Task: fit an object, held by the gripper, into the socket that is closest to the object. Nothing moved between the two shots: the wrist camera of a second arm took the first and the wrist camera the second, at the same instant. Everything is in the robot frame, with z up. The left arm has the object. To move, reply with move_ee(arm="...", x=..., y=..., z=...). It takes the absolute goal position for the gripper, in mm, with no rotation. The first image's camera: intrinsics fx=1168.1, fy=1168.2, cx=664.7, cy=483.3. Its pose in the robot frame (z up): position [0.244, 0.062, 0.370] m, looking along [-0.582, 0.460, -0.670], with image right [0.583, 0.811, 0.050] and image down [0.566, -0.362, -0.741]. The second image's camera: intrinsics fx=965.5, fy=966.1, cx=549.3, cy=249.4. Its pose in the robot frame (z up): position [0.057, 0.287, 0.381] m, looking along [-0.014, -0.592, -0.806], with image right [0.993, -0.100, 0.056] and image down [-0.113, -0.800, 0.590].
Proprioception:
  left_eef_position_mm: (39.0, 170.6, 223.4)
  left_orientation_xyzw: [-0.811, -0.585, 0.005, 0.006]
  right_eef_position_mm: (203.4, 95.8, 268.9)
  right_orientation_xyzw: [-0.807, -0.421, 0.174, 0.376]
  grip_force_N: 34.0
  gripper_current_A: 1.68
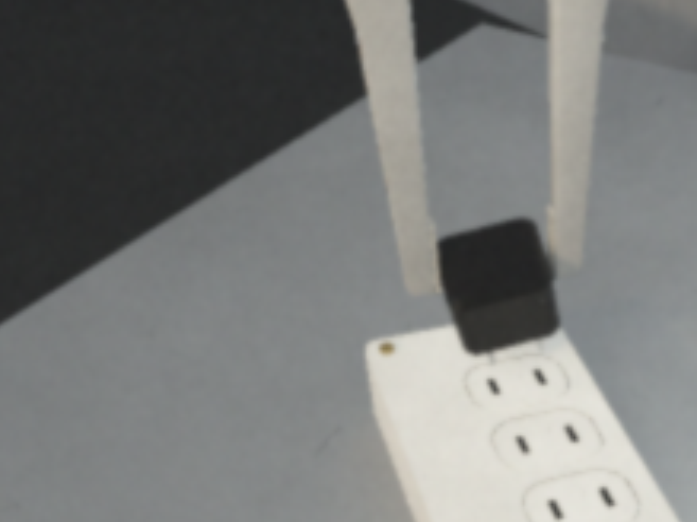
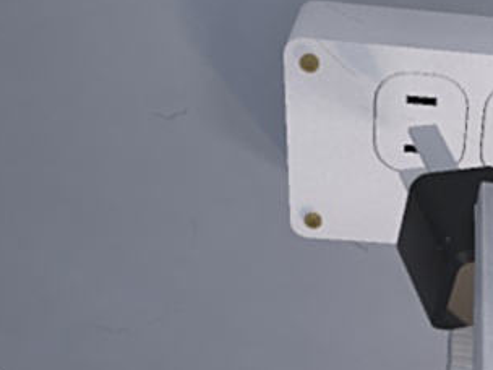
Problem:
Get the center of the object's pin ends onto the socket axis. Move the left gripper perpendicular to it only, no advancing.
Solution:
move_ee(arm="left", x=39.3, y=170.5, z=223.4)
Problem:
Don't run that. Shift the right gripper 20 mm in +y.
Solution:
move_ee(arm="right", x=203.4, y=115.8, z=268.9)
